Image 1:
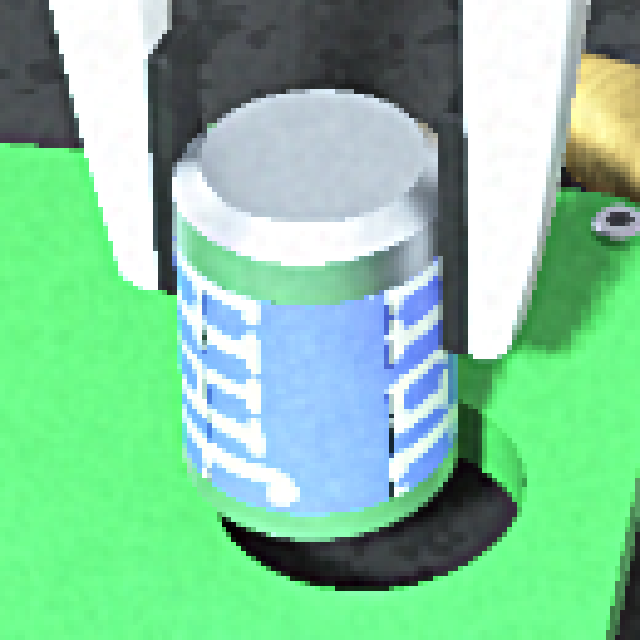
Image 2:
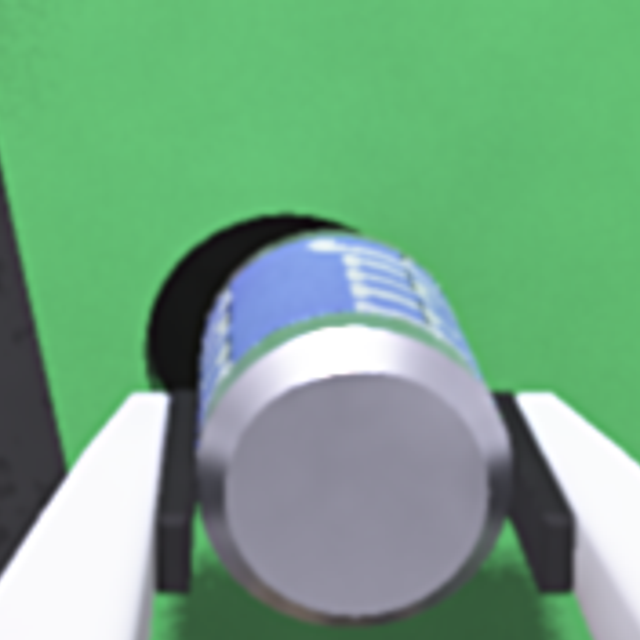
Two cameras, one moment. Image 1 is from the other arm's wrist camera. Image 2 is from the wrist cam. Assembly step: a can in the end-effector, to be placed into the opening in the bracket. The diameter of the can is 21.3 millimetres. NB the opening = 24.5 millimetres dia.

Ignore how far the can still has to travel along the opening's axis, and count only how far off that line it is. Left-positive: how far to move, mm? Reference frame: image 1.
-3.7 mm
